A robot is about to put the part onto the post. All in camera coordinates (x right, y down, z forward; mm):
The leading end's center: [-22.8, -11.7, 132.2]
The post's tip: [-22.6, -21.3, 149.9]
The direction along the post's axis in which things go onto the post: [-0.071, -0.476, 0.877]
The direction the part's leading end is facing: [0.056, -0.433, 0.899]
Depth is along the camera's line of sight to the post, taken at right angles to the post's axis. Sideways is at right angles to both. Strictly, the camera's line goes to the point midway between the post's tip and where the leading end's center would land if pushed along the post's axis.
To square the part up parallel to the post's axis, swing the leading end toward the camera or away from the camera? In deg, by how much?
0.9 deg toward

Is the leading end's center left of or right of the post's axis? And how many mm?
2 mm left

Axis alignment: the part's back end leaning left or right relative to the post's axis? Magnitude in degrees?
7.7 deg left
